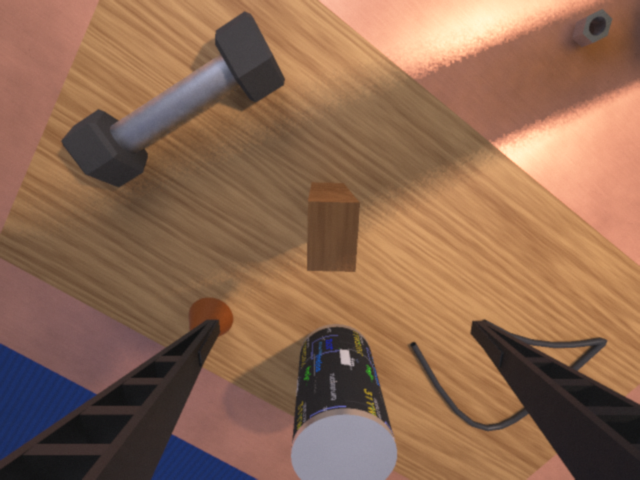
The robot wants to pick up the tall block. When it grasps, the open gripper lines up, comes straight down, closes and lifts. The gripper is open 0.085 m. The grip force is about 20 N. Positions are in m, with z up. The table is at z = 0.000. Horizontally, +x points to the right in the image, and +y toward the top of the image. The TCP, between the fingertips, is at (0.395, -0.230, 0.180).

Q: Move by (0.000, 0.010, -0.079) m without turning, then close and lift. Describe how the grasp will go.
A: It's held firmly, and lifts cleanly.
